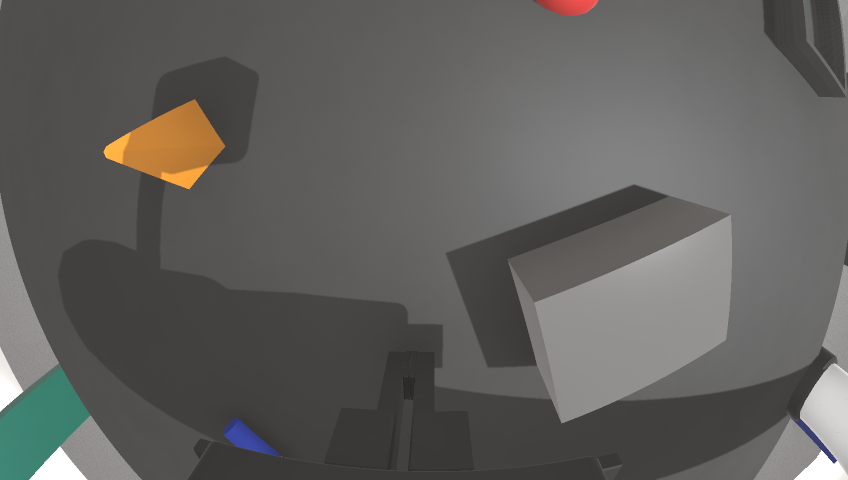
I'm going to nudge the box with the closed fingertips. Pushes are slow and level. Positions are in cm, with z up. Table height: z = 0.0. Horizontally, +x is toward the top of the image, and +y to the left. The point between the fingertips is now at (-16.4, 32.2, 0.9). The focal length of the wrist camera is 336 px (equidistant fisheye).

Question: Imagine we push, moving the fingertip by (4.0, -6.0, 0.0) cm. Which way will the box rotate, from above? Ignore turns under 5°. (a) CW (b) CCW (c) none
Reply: a

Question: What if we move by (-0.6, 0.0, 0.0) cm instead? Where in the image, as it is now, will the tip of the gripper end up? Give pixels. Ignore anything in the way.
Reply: (412, 372)

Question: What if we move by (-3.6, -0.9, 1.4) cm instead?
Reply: (431, 435)
